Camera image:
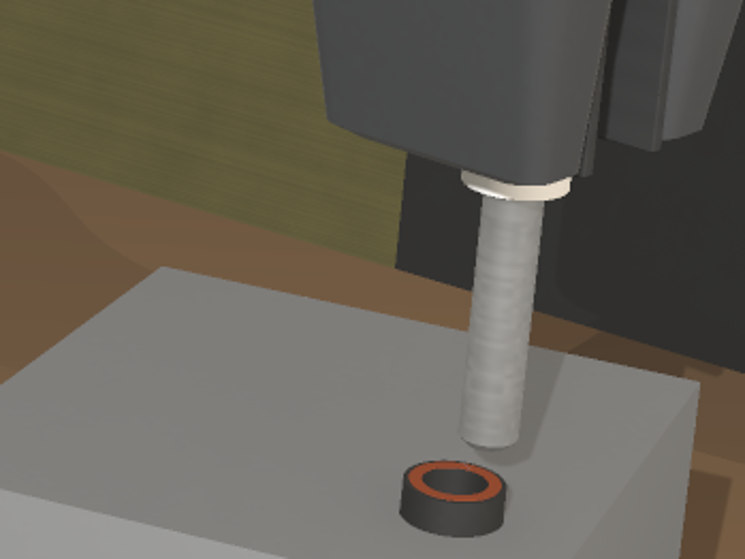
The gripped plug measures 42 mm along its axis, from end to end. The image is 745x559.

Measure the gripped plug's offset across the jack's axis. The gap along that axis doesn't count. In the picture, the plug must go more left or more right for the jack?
More left
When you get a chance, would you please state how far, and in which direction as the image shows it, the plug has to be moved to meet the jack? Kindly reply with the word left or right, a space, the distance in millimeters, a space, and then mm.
left 2 mm
